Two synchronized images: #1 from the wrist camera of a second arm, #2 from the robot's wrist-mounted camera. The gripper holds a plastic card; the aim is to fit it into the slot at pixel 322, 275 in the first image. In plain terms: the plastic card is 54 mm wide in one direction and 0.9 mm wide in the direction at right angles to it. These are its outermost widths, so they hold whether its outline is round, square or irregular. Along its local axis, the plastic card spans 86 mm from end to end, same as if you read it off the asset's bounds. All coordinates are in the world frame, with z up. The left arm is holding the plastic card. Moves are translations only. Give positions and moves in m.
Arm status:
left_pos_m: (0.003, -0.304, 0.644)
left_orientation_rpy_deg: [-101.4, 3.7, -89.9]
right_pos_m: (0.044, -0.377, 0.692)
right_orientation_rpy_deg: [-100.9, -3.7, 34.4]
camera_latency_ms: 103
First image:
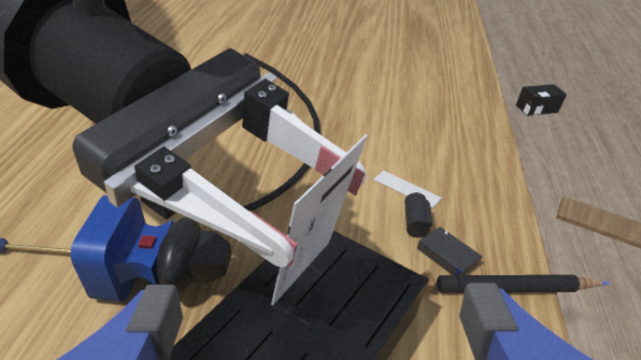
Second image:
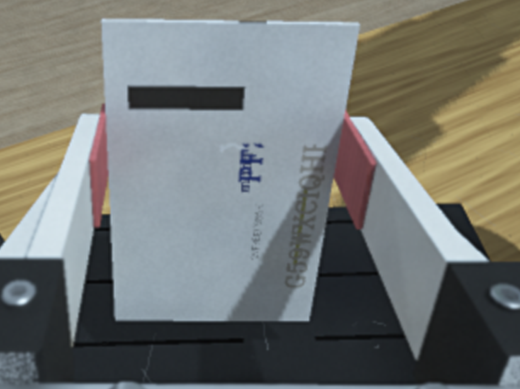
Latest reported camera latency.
103 ms

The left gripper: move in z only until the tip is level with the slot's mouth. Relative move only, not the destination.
(0.000, 0.000, -0.017)
